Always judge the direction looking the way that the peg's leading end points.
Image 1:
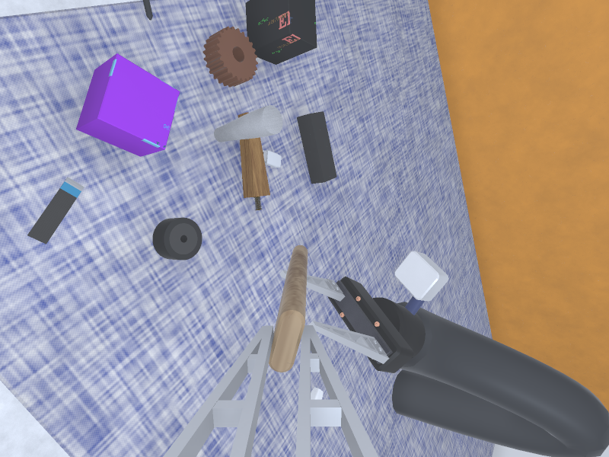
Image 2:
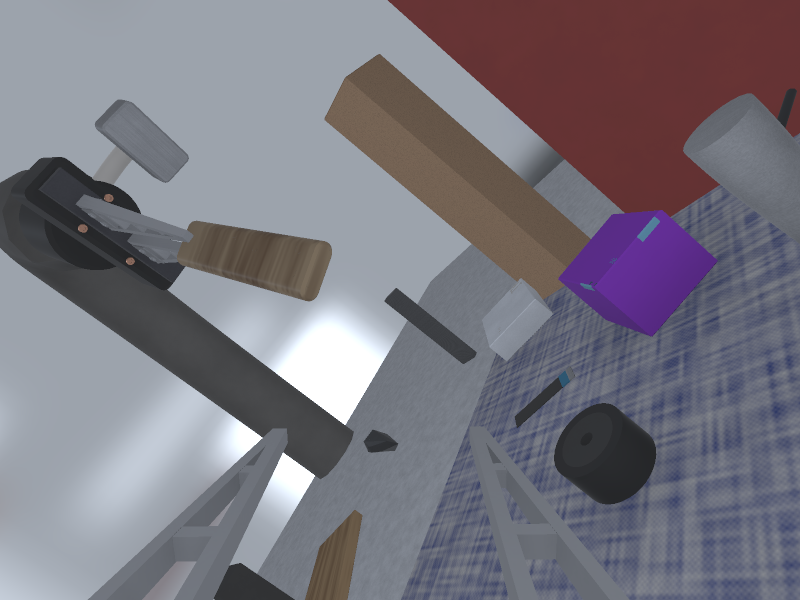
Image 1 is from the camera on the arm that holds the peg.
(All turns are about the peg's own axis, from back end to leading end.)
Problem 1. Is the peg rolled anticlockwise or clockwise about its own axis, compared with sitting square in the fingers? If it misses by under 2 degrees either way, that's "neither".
clockwise
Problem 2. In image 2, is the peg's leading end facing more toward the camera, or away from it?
toward
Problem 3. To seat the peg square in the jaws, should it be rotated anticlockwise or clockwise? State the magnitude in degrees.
anticlockwise, 16 degrees
